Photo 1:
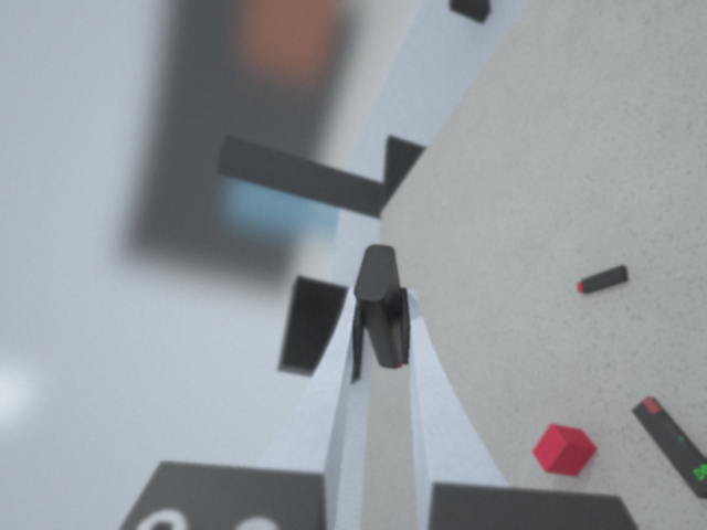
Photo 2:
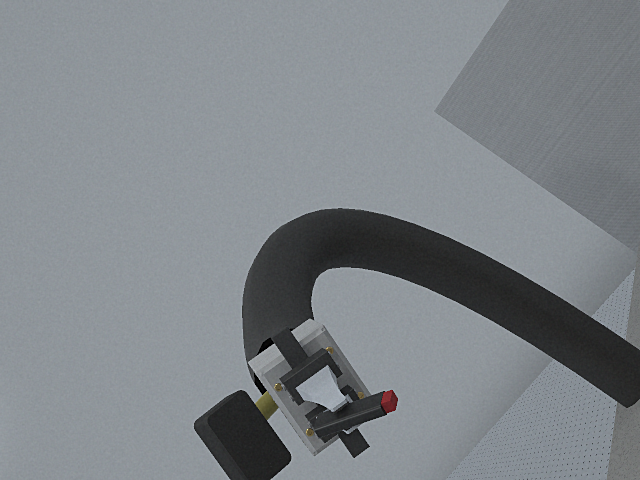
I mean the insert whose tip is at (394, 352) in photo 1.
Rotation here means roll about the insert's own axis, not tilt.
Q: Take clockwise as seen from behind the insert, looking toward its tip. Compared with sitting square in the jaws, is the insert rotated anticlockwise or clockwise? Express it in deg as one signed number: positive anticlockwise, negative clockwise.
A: -11
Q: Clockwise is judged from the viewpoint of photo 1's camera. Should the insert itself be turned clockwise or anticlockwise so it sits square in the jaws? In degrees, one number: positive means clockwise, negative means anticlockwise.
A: -11
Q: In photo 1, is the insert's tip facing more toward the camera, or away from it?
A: Away
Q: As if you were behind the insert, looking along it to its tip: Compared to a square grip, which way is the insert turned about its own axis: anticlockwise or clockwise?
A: Clockwise
